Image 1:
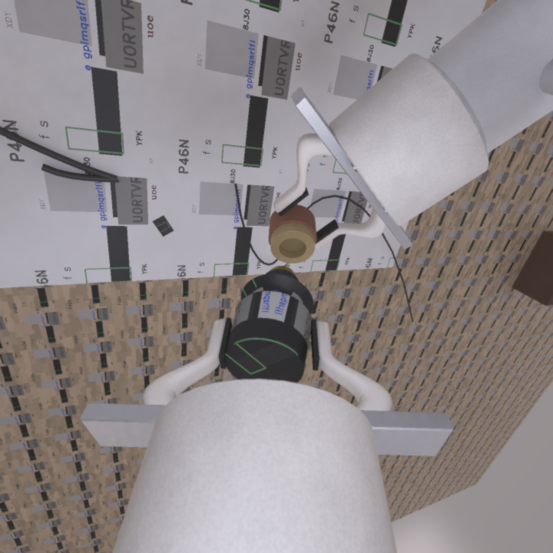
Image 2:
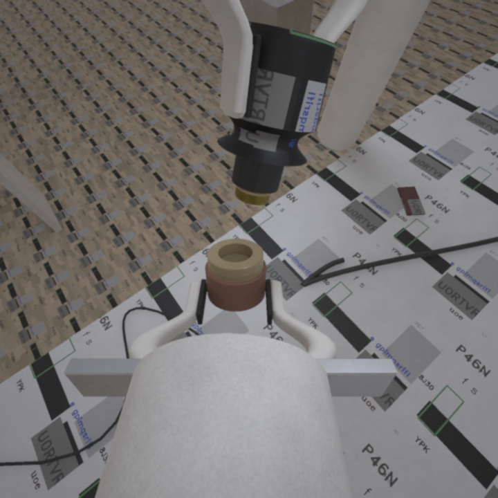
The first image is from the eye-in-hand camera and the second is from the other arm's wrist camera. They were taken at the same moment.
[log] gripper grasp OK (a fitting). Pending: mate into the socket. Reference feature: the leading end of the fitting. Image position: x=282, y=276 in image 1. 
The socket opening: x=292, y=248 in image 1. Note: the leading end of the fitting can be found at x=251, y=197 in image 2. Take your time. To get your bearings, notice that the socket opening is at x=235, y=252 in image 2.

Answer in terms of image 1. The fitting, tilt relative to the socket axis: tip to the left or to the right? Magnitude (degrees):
6° right
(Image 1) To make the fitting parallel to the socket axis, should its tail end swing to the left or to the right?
right
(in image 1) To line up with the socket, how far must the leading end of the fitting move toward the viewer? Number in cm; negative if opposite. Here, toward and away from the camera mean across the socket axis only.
-0.5
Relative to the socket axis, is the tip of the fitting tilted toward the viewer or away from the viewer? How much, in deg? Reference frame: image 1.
10° away
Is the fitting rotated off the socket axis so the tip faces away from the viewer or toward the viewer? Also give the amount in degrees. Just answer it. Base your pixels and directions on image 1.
10° away
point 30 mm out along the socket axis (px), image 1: x=293, y=287
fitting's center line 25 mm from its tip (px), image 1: x=275, y=309
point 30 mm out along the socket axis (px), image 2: x=233, y=191
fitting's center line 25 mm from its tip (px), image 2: x=265, y=136
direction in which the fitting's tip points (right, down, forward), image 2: [-0.20, 0.82, 0.54]
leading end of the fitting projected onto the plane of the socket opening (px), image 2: x=251, y=250
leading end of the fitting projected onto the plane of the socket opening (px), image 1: x=282, y=242
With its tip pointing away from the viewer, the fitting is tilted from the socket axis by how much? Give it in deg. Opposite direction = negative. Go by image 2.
1
